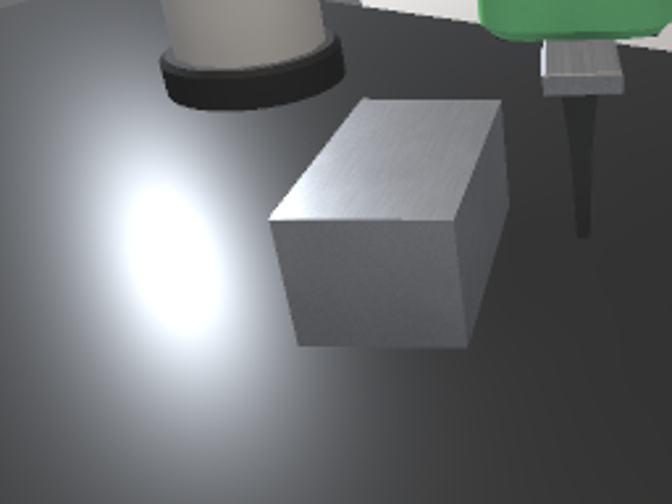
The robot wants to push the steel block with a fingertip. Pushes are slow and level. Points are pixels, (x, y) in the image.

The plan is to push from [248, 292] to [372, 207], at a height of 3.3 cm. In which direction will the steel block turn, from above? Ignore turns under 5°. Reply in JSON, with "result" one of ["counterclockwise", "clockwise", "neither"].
{"result": "neither"}
